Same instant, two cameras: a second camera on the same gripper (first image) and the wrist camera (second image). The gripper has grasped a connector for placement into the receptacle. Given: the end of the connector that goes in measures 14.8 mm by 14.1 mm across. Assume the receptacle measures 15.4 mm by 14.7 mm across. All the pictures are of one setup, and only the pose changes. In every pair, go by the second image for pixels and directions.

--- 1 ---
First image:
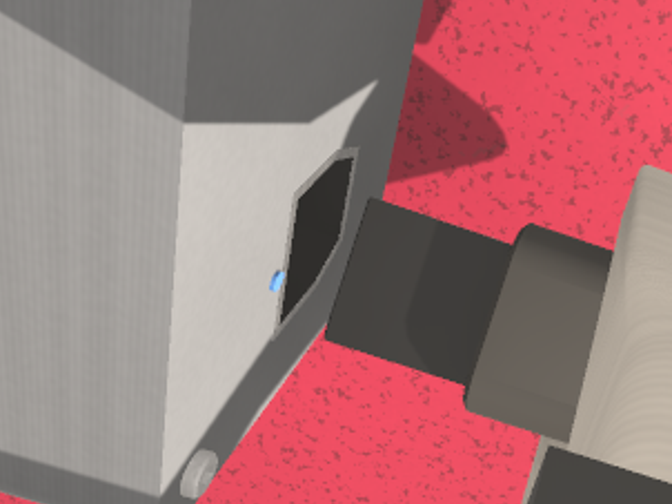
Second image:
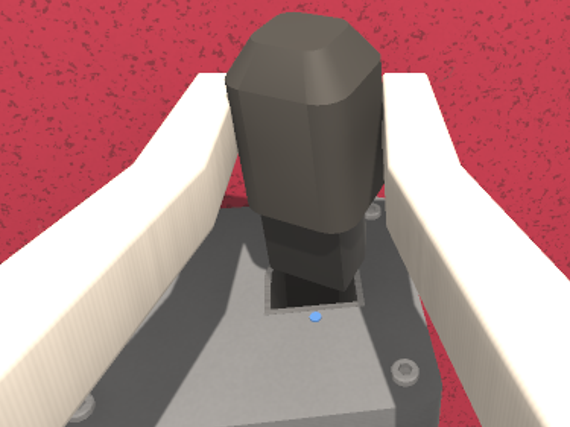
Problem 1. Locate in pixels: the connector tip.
(325, 253)
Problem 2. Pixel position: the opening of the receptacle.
(312, 276)

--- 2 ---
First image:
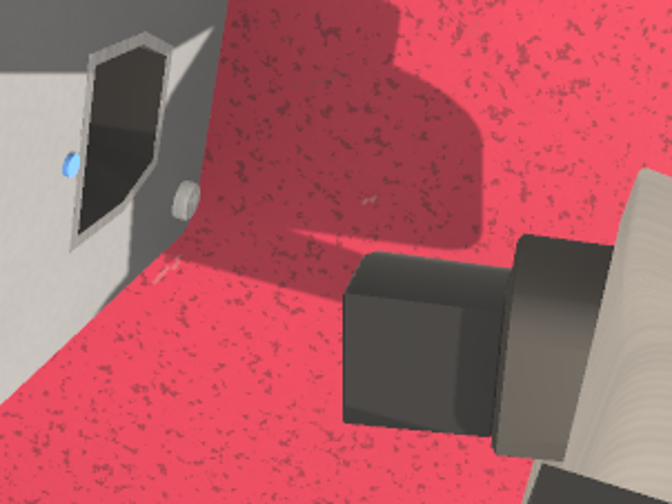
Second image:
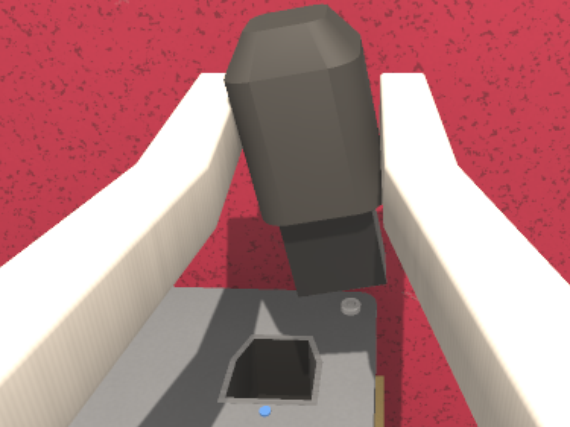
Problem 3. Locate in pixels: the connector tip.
(343, 265)
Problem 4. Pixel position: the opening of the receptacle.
(275, 367)

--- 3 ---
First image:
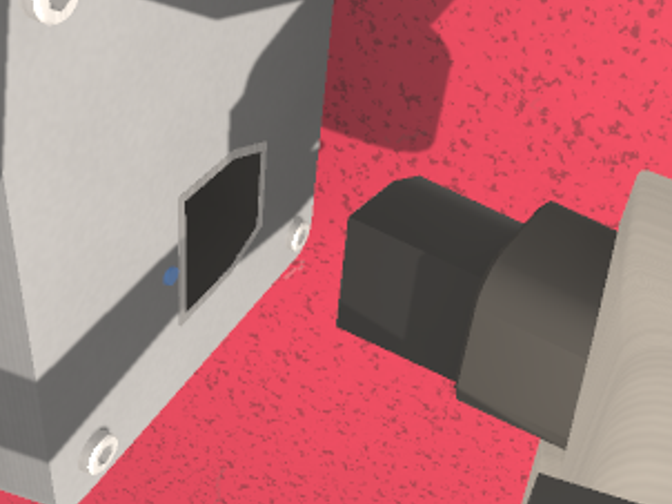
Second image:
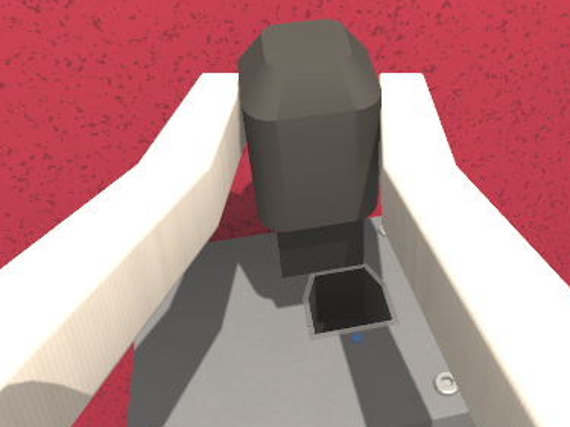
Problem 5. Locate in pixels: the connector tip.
(317, 241)
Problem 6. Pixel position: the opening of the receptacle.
(346, 298)

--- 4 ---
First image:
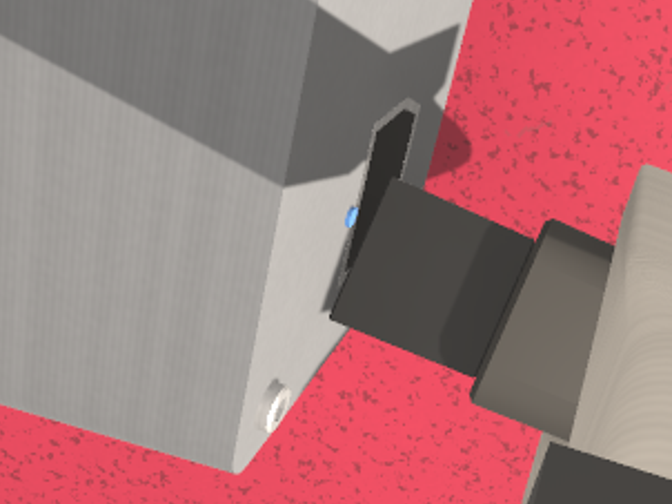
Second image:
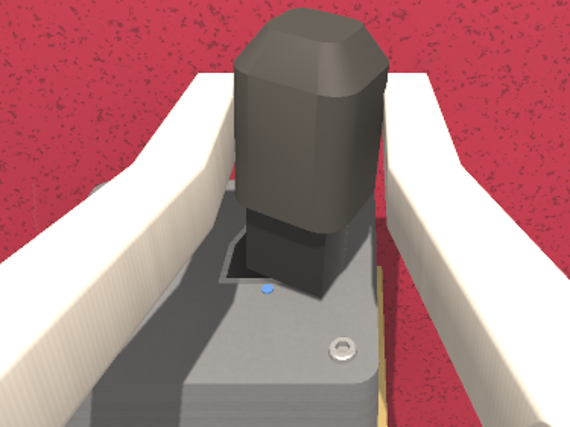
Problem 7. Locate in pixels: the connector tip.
(302, 259)
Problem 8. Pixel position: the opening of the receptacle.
(275, 250)

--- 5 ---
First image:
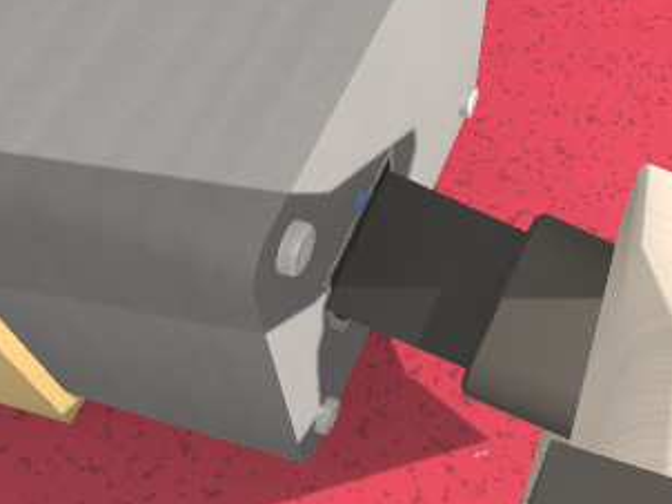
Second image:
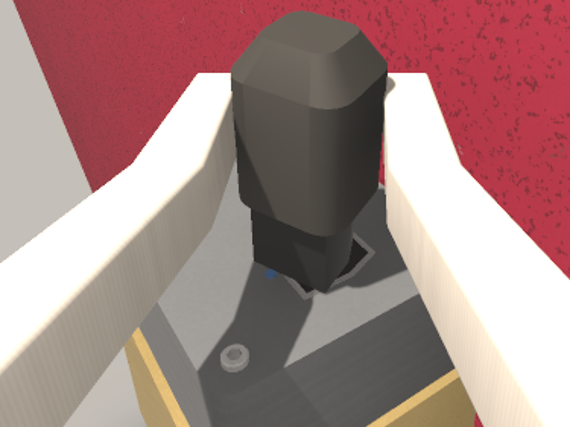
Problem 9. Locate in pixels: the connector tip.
(309, 252)
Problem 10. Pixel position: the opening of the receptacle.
(319, 252)
